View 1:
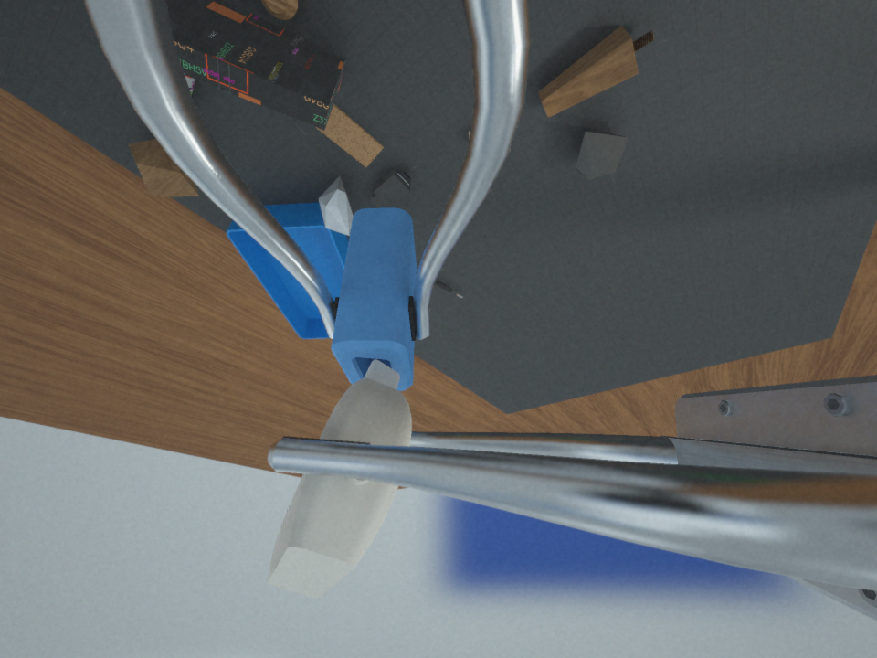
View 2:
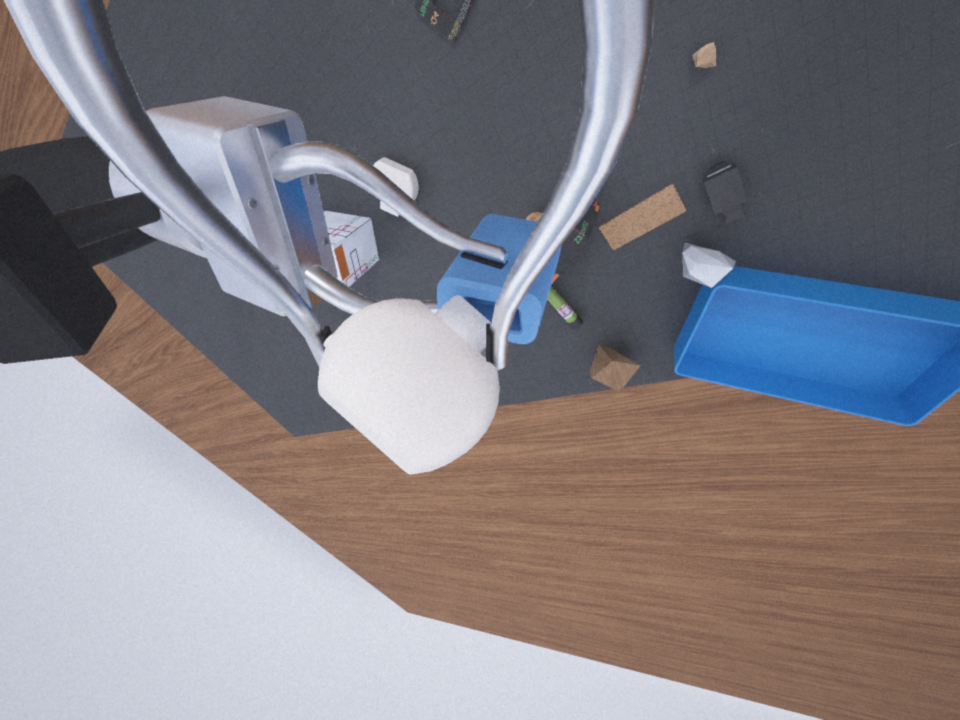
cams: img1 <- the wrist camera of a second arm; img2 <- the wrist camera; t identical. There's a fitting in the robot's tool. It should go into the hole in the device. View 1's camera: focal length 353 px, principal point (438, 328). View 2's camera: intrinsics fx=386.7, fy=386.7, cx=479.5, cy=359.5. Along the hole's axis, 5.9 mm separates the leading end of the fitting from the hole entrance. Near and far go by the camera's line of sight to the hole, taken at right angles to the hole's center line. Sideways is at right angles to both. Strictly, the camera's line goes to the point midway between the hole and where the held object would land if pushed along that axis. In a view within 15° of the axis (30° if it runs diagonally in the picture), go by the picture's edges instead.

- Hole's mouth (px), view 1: (376, 374)
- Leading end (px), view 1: (377, 385)
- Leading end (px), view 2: (475, 319)
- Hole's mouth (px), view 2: (488, 315)
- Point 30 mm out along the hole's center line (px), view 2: (465, 365)
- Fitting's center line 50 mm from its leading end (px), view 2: (383, 412)
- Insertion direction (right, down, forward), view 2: [0.28, -0.65, 0.70]
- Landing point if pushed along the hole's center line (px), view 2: (479, 310)
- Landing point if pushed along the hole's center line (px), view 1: (378, 369)
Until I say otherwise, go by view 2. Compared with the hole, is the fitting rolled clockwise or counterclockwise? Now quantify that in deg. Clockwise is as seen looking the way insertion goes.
Clockwise, 24°
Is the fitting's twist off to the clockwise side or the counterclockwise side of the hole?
clockwise
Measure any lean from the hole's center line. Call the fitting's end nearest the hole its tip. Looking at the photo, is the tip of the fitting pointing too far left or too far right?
It's pointing too far right.
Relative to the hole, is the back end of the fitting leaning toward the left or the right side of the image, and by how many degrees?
Toward the left side, 15 degrees
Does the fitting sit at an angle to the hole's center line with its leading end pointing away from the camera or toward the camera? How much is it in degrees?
Toward, 15°
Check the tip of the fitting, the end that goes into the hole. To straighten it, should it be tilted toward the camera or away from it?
Away from it
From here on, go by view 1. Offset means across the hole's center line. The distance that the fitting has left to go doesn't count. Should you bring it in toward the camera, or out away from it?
Out away from it
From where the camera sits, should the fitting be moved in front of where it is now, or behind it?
behind
